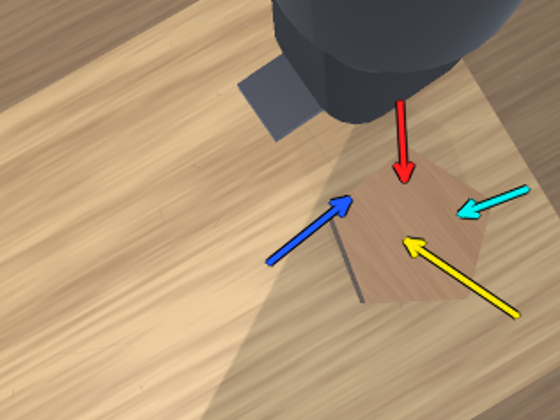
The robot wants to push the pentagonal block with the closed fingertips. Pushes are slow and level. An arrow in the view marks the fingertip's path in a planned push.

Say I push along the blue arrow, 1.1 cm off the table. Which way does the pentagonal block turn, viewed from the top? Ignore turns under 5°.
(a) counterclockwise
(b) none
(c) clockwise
c
